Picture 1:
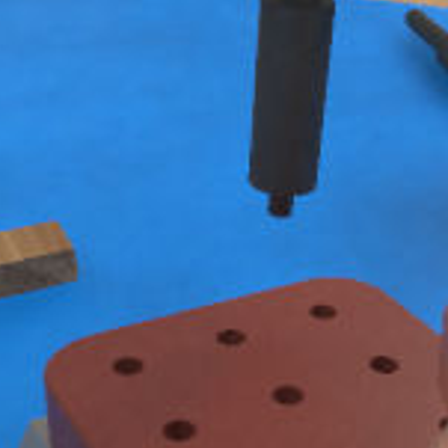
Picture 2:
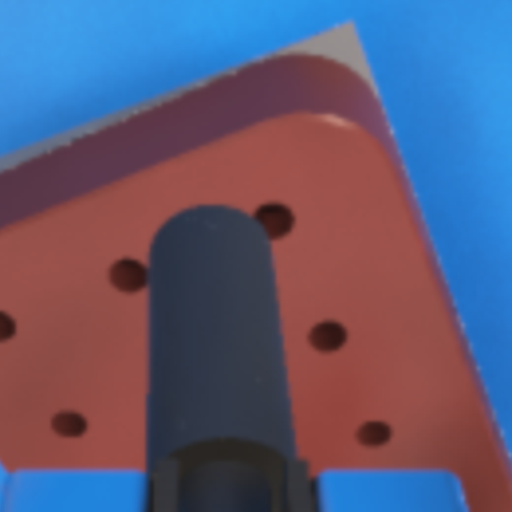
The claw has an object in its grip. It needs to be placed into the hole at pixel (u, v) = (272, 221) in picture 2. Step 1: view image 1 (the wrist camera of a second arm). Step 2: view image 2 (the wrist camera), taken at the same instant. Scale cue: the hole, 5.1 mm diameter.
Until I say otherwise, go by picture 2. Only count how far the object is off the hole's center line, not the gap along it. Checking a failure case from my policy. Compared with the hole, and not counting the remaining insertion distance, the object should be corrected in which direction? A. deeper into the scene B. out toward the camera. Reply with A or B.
A

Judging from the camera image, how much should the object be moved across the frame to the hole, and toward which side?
7.0 mm toward the right

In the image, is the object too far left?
Yes

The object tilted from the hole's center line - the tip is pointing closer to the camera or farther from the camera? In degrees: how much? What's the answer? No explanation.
0°
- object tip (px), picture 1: [279, 212]
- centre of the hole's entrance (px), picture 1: [323, 312]
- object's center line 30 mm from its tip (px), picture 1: [294, 45]
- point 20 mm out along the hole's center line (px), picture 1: [331, 212]
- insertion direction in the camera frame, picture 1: [-0.08, 0.84, 0.54]
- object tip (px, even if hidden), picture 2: [208, 224]
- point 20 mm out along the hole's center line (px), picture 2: [280, 328]
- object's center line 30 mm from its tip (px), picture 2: [219, 427]
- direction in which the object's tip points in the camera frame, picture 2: [-0.02, -0.71, 0.70]
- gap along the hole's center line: 15.2 mm
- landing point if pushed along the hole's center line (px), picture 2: [208, 147]
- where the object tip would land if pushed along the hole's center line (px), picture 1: [276, 286]
